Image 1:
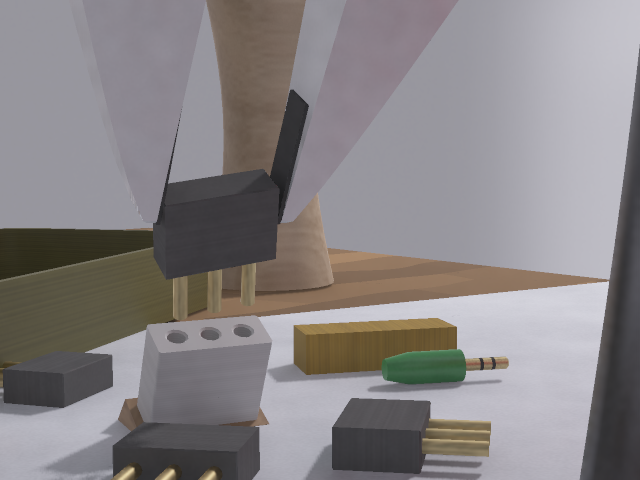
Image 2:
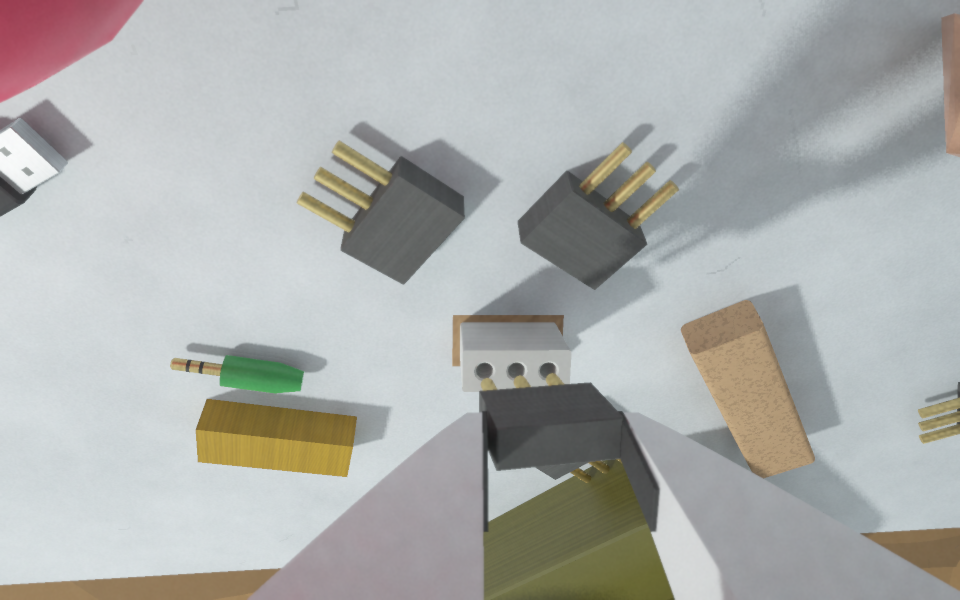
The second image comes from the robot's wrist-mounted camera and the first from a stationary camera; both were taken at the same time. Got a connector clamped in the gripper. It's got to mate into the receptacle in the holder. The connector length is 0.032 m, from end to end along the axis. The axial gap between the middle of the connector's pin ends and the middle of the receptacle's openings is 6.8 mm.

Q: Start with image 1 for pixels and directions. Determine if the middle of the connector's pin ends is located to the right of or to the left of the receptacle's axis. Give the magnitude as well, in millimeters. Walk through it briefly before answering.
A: Leading end at [214, 309], receptacle at [210, 333]
Gap along the axis ≈ 6.8 mm
Pushed straight in, it lands at [210, 333]
Its miss has a component of 0.2 px right
Scale that way ≈ 4.4 px/mm
Offset = 0.2 / 4.4 = 0.0 mm
So: 0.0 mm

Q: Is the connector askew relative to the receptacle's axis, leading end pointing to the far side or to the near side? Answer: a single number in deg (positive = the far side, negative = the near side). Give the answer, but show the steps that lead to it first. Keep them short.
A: If it were straight, the connector would be seen about 57° from end-on
It's seen about 54° from end-on
Its tail end leans 57 - 54 = 3° to the near side, so its leading end points to the far side
So: 3

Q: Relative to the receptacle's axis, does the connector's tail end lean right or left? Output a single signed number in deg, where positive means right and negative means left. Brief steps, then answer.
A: Leading end at [214, 309]
30 mm back along its center line: [216, 193]
If it were straight, that would be at [233, 191]
The difference has a component of 16.5 px left
At about 4.76 px/mm, that's 16.5 / 4.76 = 3.5 mm
Its tail end leans asin(3.5 / 30) = 7° that way, so its leading end points right
So: -7

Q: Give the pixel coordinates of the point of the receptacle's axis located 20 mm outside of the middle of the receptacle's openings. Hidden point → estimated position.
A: [222, 258]

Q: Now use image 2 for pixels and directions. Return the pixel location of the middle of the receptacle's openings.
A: [516, 371]

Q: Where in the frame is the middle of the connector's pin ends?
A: [519, 381]

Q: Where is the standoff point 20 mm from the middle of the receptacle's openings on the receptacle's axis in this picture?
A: [526, 405]

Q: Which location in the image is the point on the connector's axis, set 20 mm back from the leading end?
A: [543, 417]

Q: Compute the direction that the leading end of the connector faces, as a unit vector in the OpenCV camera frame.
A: [-0.19, -0.26, 0.95]

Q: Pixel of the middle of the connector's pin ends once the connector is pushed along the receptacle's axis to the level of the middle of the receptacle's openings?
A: [516, 370]
